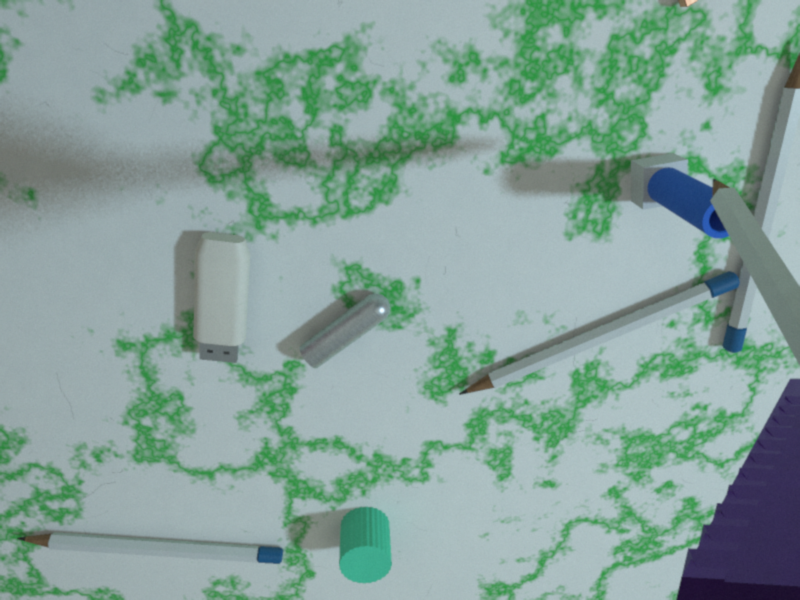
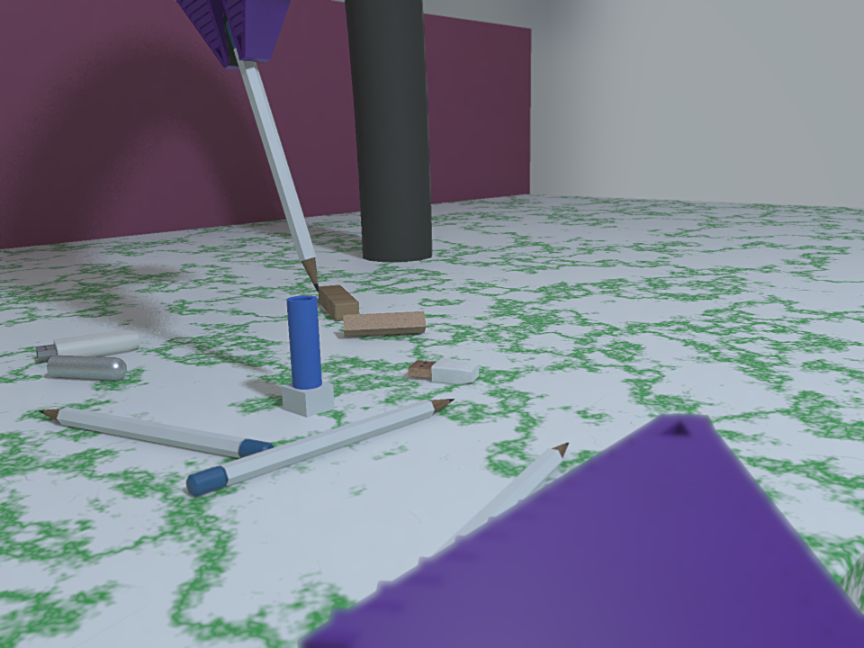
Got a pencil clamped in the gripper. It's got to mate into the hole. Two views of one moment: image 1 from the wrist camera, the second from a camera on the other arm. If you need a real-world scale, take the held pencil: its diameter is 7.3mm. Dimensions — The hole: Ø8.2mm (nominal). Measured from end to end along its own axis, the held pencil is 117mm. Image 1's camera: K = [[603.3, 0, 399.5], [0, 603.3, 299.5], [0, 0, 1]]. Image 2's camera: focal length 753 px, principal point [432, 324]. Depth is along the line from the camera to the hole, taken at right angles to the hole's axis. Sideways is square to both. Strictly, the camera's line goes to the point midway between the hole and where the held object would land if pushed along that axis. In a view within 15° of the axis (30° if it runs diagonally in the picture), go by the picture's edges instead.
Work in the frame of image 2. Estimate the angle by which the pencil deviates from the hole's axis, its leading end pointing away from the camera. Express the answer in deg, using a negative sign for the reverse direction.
-11
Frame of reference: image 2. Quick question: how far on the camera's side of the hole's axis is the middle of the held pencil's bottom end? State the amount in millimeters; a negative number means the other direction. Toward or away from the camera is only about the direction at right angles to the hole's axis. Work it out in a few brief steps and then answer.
Image 2: leading end at [318, 292], hole at [301, 298]
Image 1: leading end at [713, 179], hole at [723, 218]
Let g be the gap along the axis, d the offset away from image 2's camera, and s the offset to the right in image 2
s ≈ 7.0 mm
In image 2 it looks 2.4 mm out along the axis: 0.98 g + 0.2 d = 2.4
In image 1 it looks -8.3 mm out along the axis: 0.59 g - 0.81 d + 0.04 s = -8.3
Solving: g = 0.3 mm, d = 10.8 mm
Answer: -10.8
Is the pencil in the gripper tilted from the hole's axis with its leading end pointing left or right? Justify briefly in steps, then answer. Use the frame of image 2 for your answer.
Leading end at [318, 292]
50 mm back along its center line: [282, 177]
If it were straight, that would be at [311, 172]
The difference has a component of 29.0 px left
At about 2.45 px/mm, that's 29.0 / 2.45 = 11.8 mm
Its back end leans asin(11.8 / 50) = 14° that way, so its leading end points right
Answer: Right
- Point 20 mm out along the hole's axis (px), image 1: [765, 242]
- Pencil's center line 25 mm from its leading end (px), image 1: [735, 215]
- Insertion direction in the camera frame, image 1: [-0.06, -0.43, 0.90]
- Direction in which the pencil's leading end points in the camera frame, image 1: [0.22, -0.52, 0.83]
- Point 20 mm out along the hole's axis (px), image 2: [298, 249]
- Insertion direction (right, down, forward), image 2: [0.02, 0.97, 0.24]
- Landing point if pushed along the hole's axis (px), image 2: [318, 292]
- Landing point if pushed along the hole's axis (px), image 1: [713, 179]
